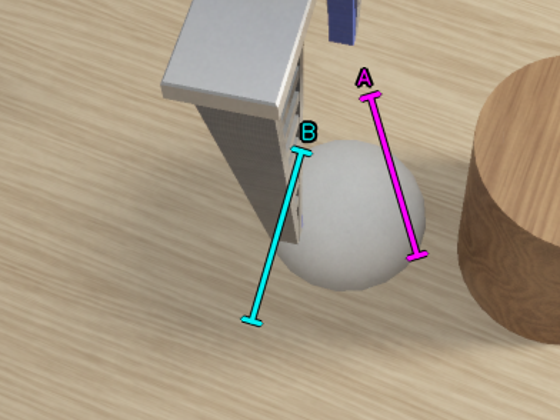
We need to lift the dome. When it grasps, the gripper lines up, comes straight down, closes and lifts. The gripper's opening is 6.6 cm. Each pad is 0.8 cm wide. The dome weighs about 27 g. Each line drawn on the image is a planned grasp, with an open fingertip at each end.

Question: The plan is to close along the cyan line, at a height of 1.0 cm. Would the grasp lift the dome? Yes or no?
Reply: No
